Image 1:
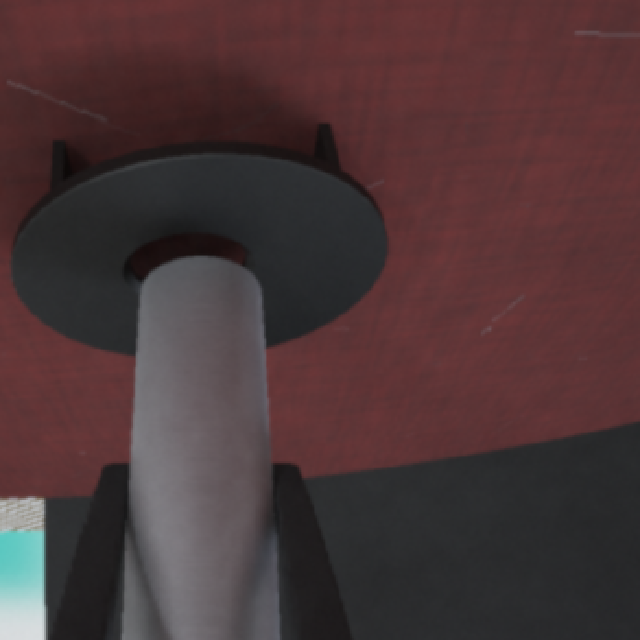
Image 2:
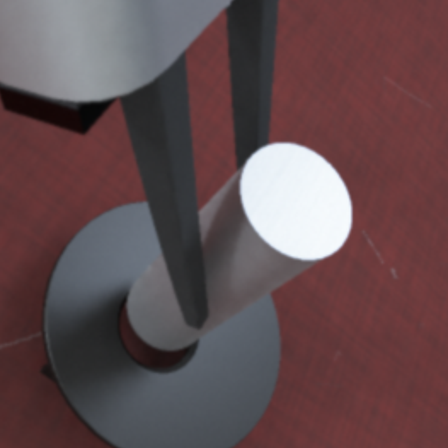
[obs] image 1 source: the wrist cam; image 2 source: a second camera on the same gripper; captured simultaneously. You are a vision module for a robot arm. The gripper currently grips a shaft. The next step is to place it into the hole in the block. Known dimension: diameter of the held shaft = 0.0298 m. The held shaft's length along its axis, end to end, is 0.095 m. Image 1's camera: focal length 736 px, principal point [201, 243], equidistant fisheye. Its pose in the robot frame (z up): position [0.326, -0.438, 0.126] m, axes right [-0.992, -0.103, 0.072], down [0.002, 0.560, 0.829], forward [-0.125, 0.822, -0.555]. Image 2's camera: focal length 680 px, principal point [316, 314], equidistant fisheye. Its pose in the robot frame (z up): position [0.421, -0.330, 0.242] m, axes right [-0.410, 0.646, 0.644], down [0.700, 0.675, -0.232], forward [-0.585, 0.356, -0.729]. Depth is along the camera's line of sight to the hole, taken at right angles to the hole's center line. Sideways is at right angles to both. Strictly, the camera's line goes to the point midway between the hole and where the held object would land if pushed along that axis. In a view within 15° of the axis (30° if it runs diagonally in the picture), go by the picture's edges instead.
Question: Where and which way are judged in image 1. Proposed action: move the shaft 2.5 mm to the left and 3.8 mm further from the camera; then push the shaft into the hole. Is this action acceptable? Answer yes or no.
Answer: No. Swing the shaft's back end 3.8° to the right and 8.7° further from the camera, pivoting on its tip. Then make that move, and guide it straight in.
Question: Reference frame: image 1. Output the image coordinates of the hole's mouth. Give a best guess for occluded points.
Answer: [188, 270]
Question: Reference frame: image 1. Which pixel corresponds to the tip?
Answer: [201, 296]
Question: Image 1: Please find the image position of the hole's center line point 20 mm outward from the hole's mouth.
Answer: [194, 340]
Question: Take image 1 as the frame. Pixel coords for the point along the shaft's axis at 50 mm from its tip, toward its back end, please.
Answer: [201, 483]
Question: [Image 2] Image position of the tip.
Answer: [167, 309]
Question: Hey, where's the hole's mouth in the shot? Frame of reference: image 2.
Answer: [159, 327]
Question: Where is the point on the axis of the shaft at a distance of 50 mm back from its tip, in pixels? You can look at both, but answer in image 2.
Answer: [222, 262]
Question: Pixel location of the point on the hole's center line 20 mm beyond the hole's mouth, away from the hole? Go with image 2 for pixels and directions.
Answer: [186, 314]
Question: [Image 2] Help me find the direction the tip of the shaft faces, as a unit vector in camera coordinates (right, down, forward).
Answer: [-0.51, 0.26, 0.82]
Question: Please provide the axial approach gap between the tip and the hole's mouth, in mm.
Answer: 10.0 mm
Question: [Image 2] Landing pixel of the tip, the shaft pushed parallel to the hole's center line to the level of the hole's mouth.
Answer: [154, 315]
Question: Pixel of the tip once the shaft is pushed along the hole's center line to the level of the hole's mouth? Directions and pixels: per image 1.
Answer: [198, 262]
